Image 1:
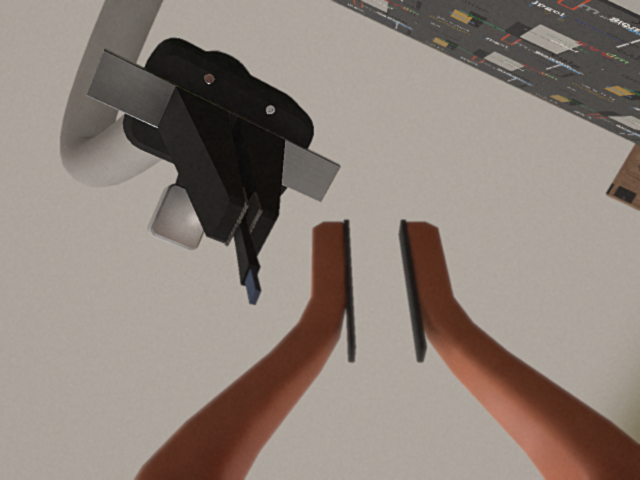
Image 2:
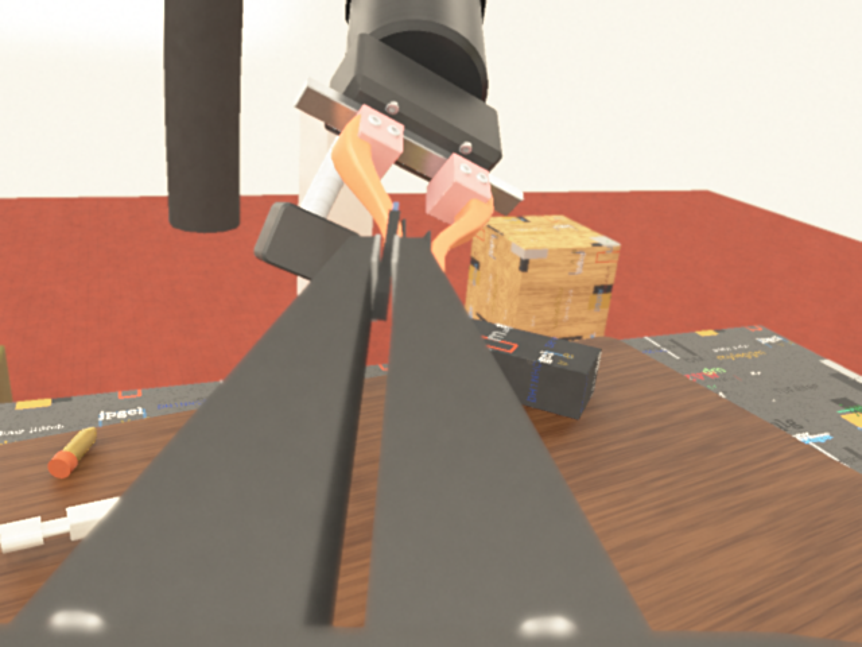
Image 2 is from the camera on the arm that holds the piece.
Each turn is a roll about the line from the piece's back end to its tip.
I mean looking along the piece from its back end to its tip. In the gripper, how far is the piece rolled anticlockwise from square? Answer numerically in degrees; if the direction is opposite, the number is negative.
-6
